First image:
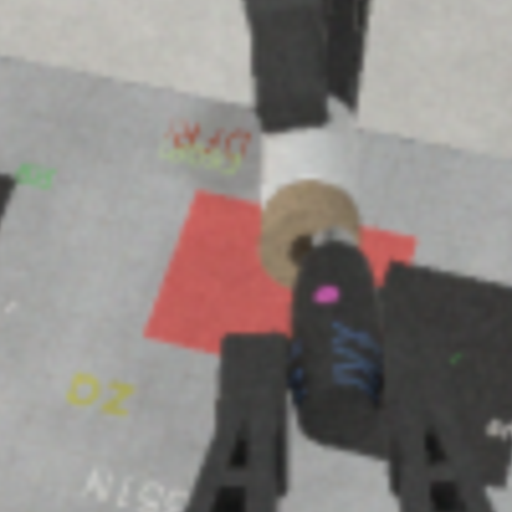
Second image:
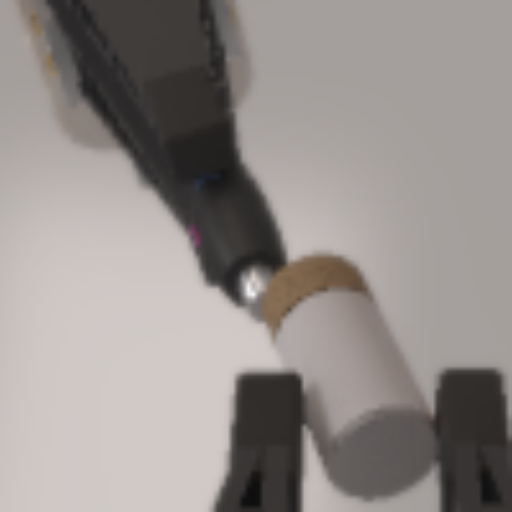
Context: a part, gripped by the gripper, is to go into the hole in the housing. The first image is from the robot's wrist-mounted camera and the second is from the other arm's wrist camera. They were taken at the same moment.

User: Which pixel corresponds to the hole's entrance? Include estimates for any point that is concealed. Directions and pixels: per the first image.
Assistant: (310, 252)
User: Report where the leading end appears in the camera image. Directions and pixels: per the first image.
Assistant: (334, 242)
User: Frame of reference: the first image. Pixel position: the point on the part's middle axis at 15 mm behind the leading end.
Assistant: (335, 324)
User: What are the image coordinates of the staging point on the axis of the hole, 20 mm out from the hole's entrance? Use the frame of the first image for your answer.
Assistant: (309, 360)
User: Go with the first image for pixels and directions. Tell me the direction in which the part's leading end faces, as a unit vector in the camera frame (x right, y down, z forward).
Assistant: [-0.05, -0.61, 0.79]
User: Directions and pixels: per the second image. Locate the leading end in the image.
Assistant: (267, 307)
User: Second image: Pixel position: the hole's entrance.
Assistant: (314, 299)
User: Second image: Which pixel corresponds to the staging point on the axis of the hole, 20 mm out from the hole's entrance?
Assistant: (272, 206)
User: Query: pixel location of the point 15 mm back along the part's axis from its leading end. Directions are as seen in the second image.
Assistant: (238, 237)
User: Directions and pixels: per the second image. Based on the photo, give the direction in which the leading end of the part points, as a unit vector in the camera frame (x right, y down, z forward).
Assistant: [0.30, 0.61, -0.73]
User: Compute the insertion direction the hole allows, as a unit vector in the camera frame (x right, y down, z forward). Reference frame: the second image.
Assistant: [0.30, 0.61, -0.73]
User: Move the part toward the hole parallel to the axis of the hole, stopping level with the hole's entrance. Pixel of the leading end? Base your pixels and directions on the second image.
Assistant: (277, 332)
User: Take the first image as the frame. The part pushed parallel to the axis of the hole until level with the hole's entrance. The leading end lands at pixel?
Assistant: (334, 217)
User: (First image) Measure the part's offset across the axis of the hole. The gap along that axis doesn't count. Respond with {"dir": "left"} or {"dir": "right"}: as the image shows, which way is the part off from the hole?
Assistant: {"dir": "right"}
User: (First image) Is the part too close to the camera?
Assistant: Yes.
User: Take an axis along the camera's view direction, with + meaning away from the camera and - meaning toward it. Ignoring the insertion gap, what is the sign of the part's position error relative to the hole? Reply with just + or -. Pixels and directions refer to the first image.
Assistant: -
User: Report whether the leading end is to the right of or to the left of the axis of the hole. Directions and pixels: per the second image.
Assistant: left
